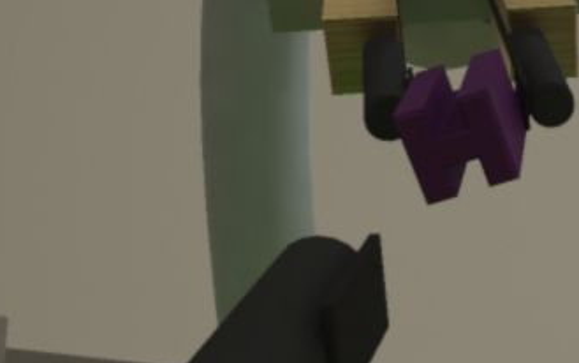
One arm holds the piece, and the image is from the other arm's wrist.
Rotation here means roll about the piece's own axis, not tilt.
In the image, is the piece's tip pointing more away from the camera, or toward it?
toward
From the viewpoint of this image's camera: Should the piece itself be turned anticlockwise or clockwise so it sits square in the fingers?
clockwise
